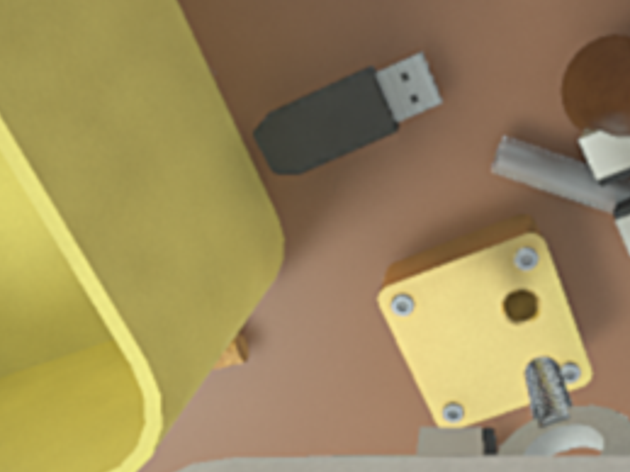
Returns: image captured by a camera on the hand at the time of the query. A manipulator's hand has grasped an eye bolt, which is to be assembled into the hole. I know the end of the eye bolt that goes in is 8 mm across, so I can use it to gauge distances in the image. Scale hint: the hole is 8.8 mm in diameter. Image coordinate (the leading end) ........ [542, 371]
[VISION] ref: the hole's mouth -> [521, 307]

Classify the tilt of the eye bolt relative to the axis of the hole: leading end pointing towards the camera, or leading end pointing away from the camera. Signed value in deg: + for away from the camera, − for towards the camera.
1
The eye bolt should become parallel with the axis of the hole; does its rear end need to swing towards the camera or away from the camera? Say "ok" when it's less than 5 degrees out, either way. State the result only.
ok
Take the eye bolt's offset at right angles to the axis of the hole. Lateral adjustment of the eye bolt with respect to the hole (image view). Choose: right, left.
Left
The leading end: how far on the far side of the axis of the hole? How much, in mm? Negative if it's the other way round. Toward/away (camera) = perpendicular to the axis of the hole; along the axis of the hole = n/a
3.1
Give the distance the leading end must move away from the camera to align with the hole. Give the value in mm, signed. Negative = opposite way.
-3.1
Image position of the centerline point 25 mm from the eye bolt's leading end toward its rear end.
[560, 439]
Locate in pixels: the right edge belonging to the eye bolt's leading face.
[560, 367]
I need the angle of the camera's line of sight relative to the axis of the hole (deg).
24 degrees
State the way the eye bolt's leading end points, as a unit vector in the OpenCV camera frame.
[0.01, -0.37, 0.93]
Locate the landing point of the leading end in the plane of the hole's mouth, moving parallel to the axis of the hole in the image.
[528, 317]
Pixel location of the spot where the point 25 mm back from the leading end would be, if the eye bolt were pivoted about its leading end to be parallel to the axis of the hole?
[560, 441]
